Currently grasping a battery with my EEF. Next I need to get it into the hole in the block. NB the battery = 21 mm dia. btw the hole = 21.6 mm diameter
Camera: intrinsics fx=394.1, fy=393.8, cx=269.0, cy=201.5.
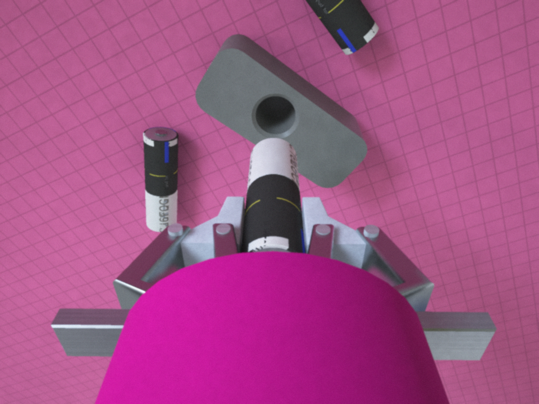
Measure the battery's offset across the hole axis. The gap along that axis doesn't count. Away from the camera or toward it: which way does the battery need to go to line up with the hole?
toward

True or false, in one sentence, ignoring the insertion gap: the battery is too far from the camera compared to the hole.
True, it is too far from the camera.

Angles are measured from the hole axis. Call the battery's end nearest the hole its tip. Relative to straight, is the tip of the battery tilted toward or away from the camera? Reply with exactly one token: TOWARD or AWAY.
TOWARD

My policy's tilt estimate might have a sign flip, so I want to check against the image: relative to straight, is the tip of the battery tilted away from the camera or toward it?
The tip is tilted toward the camera.

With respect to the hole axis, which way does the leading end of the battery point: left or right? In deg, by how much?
left, 1 deg
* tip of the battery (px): [273, 158]
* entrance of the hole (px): [275, 117]
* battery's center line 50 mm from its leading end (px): [273, 229]
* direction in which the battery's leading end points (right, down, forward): [0.01, -0.59, 0.81]
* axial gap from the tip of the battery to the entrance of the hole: 40 mm
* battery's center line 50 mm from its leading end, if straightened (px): [270, 225]
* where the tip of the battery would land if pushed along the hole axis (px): [275, 123]
